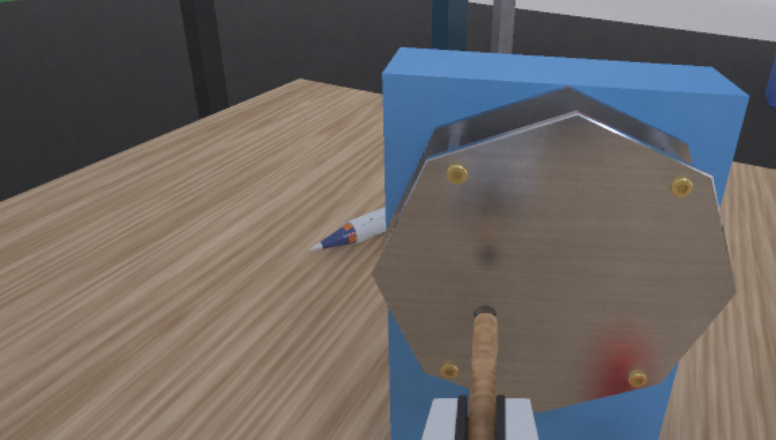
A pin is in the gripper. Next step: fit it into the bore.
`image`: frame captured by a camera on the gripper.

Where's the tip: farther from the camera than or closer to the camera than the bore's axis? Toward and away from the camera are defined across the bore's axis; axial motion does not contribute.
closer
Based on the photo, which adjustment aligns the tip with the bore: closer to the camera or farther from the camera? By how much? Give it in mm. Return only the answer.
farther, 10.5 mm
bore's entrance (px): (484, 314)
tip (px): (485, 321)
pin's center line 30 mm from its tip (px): (481, 427)
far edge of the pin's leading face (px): (485, 330)
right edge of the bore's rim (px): (496, 314)
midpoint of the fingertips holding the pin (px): (482, 414)
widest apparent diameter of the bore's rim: 22 px
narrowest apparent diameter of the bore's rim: 17 px
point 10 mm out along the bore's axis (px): (483, 340)
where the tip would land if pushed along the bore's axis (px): (487, 285)
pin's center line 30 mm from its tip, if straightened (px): (481, 427)
